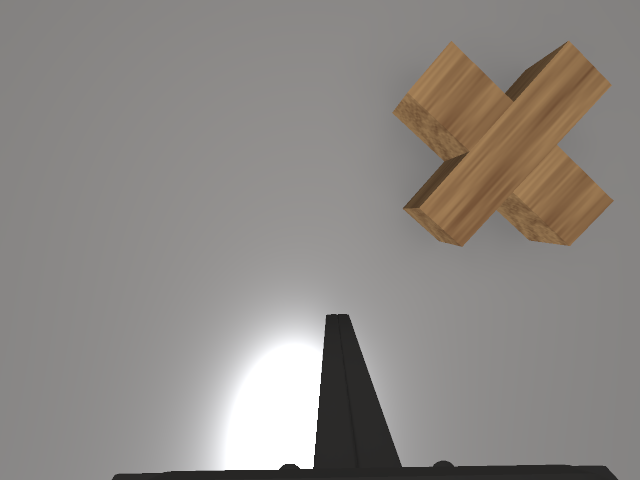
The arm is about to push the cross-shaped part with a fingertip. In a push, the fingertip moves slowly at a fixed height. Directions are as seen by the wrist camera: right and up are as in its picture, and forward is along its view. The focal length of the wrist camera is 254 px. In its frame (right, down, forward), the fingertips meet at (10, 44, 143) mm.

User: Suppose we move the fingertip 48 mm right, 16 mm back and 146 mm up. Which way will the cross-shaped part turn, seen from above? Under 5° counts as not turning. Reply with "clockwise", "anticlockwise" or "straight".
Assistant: clockwise

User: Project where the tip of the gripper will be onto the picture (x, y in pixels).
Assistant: (434, 35)

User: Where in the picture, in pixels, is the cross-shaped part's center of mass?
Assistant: (495, 153)
